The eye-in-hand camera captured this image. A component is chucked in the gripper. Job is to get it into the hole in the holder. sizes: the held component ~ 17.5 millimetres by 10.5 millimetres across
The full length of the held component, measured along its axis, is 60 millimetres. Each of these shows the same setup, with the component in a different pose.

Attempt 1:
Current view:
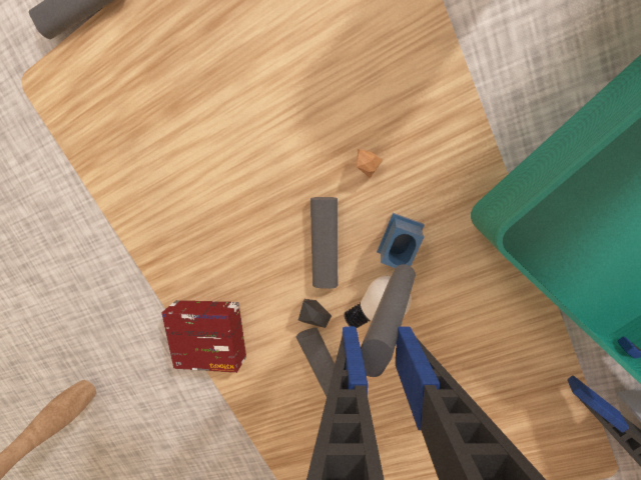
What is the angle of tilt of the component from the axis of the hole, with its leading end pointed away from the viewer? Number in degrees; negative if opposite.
-2.0
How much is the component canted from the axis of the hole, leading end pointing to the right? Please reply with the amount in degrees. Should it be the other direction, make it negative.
+12.8
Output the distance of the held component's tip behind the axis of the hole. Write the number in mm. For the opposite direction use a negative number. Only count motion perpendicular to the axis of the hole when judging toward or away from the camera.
+4.0
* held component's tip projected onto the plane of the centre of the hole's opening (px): (398, 257)

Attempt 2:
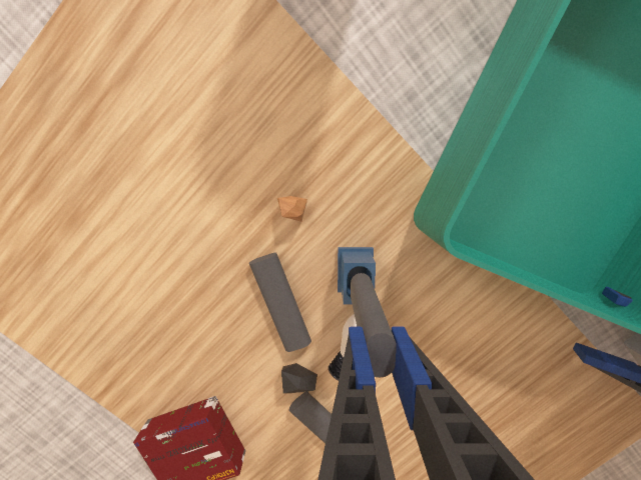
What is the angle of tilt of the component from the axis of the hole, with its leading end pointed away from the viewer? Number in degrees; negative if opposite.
0.0
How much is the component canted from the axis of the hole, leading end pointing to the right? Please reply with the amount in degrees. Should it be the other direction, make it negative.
0.0
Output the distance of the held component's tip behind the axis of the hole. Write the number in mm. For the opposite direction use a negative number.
0.0
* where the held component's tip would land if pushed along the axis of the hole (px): (359, 284)

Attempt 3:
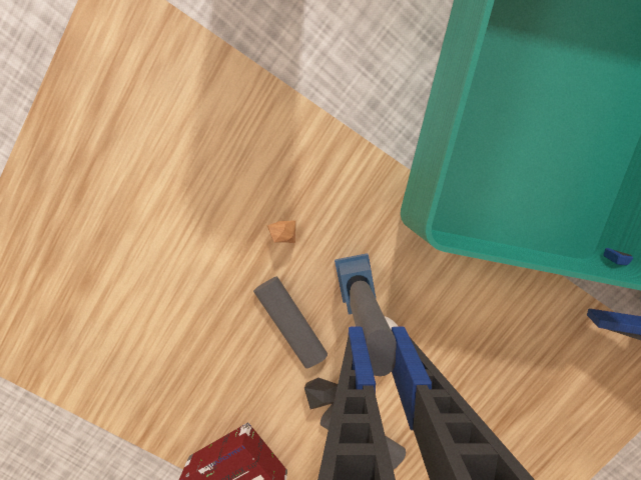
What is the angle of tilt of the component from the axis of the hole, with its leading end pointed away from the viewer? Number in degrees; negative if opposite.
+3.7
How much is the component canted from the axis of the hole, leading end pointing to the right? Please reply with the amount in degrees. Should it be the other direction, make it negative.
-1.3
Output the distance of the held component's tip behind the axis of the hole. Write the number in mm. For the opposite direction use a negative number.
-2.2
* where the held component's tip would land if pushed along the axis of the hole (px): (357, 289)

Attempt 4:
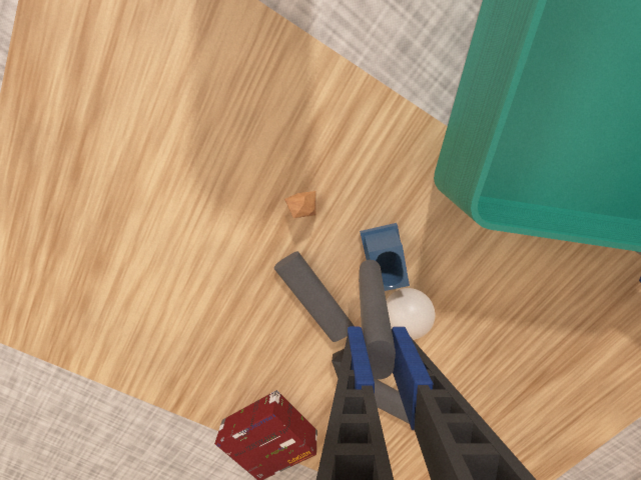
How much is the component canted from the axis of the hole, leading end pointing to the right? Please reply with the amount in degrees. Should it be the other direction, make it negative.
+3.1
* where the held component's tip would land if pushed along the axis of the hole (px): (369, 273)

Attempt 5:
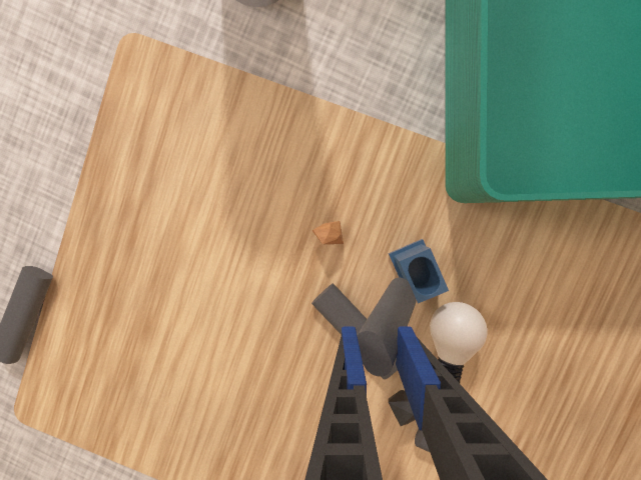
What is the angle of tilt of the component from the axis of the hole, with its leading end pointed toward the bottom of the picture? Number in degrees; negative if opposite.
-7.6
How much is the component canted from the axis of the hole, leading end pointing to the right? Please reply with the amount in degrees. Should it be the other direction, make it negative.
+18.4
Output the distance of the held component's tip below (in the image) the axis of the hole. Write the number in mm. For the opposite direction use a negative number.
+8.8
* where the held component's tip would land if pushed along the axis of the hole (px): (402, 292)
